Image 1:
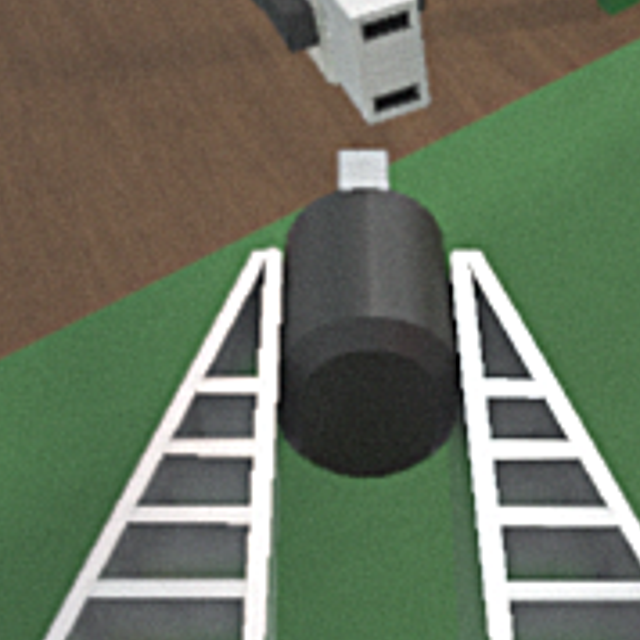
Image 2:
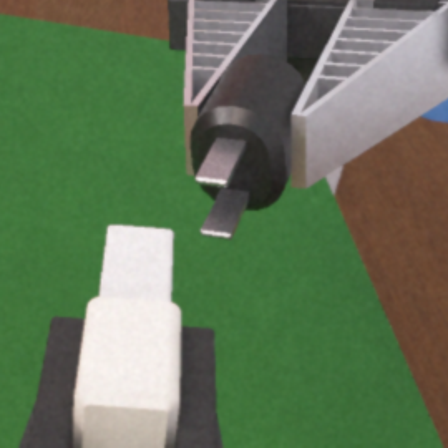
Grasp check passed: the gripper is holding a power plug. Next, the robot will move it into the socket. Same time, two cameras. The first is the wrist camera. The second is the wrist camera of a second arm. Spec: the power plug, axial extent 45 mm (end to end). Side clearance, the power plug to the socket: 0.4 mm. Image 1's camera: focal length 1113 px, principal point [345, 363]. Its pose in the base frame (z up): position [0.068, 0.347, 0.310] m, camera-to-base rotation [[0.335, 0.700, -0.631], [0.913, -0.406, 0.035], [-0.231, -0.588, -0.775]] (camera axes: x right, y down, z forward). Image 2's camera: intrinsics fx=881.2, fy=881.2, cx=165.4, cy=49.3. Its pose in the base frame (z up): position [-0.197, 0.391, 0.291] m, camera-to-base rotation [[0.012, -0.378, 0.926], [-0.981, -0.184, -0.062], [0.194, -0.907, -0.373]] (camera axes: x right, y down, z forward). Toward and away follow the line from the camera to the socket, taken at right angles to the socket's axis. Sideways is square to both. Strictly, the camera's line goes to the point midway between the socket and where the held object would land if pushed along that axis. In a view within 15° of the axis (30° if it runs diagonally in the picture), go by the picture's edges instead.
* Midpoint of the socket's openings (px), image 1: [391, 63]
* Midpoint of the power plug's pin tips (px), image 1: [361, 191]
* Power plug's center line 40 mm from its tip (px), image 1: [367, 388]
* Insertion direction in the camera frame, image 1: [-0.31, -0.62, 0.72]
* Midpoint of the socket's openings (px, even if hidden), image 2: [137, 269]
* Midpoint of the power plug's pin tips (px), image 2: [213, 210]
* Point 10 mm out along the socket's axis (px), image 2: [140, 230]
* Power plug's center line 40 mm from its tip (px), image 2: [262, 108]
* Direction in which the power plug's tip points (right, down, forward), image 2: [-0.33, 0.44, -0.83]
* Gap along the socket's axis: 23.3 mm
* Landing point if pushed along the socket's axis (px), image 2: [215, 296]
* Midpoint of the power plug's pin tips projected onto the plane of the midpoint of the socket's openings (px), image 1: [313, 116]
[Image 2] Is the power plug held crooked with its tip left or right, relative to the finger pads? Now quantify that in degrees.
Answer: 0 degrees
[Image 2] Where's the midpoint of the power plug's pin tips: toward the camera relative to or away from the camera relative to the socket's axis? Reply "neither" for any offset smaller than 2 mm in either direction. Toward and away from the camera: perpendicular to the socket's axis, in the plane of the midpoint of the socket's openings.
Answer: Away
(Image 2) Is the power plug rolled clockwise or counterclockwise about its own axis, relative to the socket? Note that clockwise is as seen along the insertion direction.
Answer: Clockwise
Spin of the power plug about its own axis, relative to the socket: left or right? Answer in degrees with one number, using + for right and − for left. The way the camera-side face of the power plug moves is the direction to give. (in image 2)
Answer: -10
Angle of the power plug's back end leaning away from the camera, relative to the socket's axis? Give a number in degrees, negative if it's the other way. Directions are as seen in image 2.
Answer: 1
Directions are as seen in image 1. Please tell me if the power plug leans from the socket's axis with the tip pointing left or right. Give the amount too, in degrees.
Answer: Right, 16 degrees
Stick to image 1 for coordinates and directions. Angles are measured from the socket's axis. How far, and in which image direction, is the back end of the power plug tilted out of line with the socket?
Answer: 16° to the left
